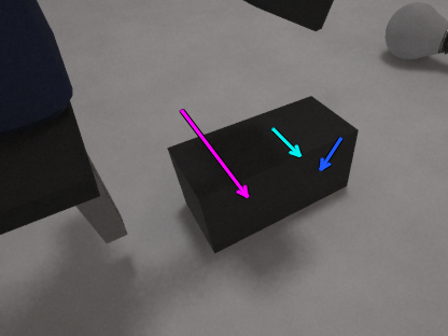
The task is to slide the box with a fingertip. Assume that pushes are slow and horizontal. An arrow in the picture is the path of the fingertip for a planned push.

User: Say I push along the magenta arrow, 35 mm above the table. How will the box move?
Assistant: It slides, and turns counterclockwise by about 50° (seen from above).
